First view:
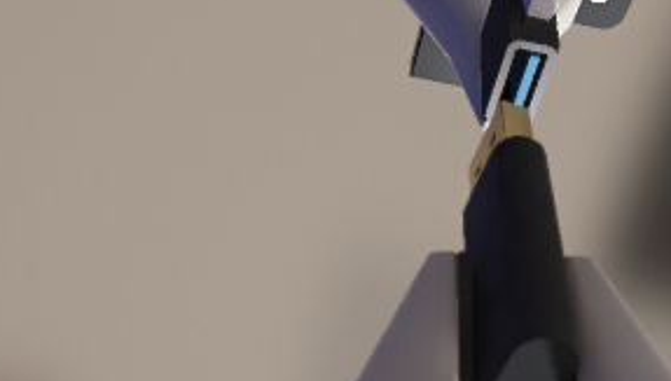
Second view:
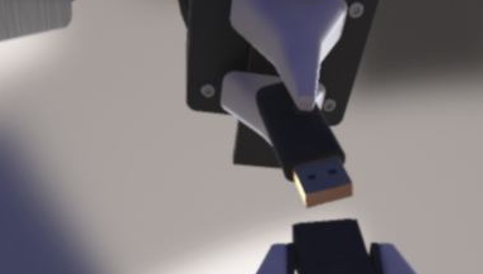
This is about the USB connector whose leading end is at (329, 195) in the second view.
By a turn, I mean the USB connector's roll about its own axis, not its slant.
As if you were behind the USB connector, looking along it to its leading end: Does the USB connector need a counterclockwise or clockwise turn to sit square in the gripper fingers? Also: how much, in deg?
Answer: counterclockwise, 19°
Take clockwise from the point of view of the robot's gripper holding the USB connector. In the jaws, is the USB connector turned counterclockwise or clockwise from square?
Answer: clockwise
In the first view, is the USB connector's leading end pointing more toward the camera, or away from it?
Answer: away
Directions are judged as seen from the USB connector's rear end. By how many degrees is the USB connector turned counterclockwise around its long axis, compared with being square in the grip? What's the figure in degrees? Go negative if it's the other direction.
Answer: -19
